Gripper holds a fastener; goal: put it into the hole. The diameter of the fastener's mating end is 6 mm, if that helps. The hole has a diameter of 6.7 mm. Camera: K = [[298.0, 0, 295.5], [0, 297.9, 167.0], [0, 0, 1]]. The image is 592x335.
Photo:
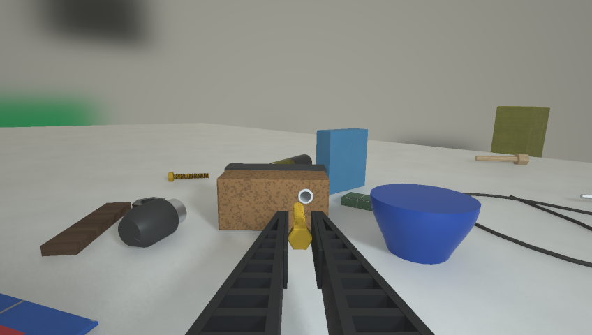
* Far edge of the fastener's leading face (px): (298, 212)
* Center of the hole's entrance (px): (305, 196)
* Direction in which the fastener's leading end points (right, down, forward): [-0.01, -0.20, 0.98]
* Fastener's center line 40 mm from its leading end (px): (300, 239)
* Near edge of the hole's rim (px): (305, 191)

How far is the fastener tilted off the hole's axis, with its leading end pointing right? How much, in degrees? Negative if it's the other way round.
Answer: 0.0
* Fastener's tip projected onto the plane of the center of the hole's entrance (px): (297, 196)

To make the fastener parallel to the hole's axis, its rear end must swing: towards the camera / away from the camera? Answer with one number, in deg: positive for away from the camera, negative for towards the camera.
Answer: 0.0

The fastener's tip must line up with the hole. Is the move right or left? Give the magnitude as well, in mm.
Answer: Right, 5 mm
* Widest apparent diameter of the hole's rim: 11 px
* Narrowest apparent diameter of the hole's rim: 10 px
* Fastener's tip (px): (298, 207)
